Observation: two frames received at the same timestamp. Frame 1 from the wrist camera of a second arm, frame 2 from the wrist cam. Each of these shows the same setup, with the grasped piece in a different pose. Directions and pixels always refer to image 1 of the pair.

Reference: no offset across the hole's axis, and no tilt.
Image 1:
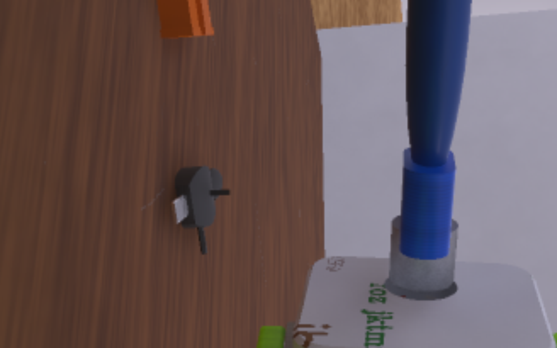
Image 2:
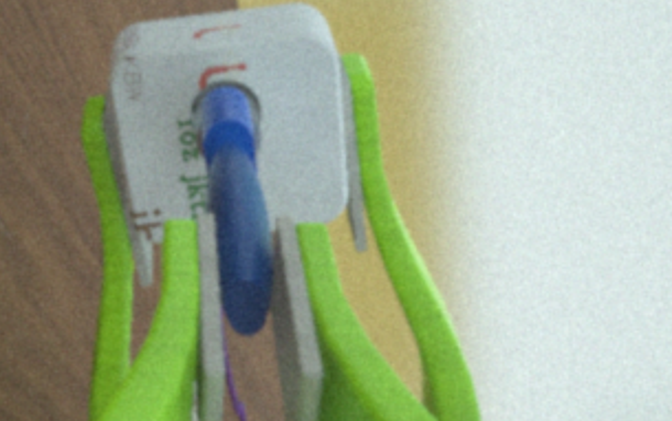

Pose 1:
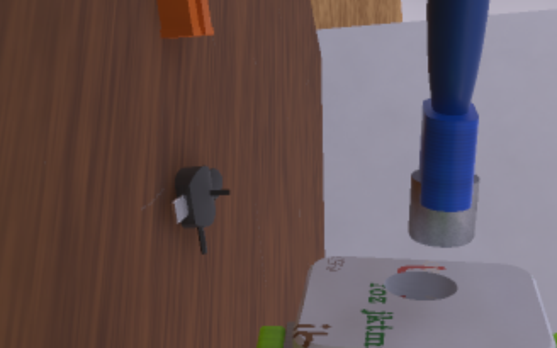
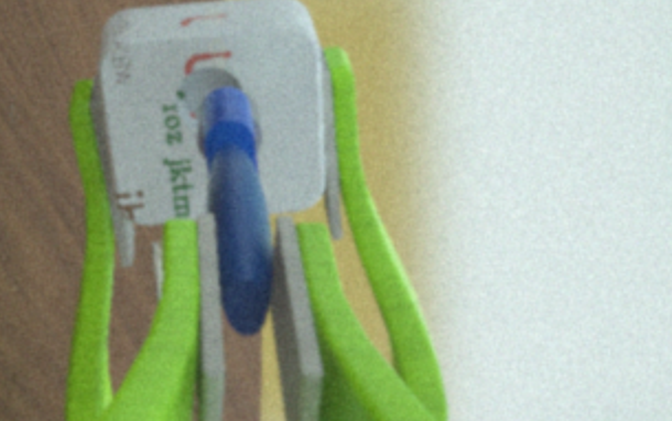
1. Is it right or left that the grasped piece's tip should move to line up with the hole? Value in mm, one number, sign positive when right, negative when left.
-2.7
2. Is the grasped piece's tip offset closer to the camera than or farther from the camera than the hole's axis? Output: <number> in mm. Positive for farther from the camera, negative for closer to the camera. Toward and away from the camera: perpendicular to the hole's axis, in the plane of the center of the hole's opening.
0.5
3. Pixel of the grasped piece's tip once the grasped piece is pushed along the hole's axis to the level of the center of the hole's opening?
(437, 285)

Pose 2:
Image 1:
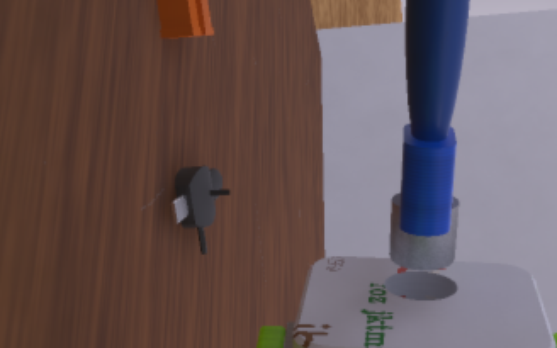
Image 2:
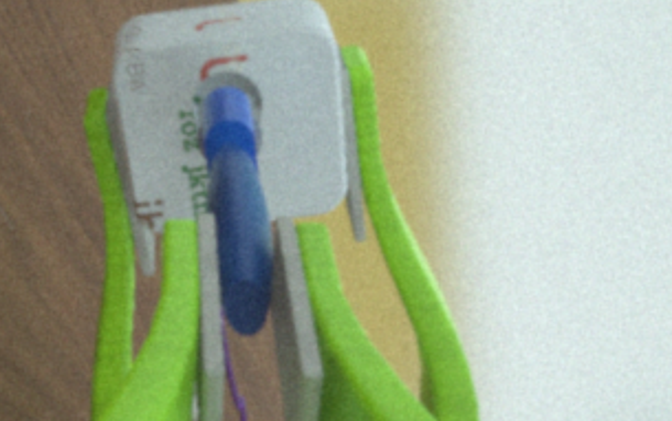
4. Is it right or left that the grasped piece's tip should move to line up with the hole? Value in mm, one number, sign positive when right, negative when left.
0.1
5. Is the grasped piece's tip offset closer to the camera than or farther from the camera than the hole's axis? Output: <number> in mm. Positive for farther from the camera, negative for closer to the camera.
0.0
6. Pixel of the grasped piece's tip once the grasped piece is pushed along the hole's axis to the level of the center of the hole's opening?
(420, 285)
